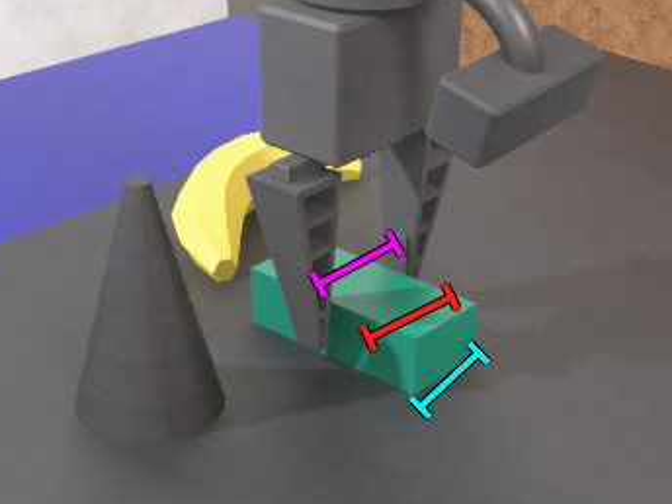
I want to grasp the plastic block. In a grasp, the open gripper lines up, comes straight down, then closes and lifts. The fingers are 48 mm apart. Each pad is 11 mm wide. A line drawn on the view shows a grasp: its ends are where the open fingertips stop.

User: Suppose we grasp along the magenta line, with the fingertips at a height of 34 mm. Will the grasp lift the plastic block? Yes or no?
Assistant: No
